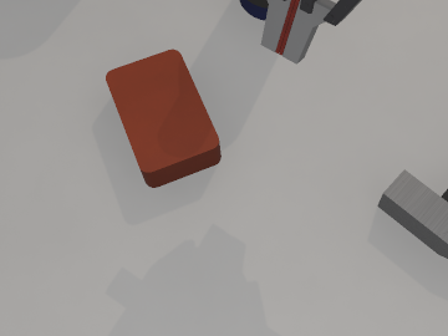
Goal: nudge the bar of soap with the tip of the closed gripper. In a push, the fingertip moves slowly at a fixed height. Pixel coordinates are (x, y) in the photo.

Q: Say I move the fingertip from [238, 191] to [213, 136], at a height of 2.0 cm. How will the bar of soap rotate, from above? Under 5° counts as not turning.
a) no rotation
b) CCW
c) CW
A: b
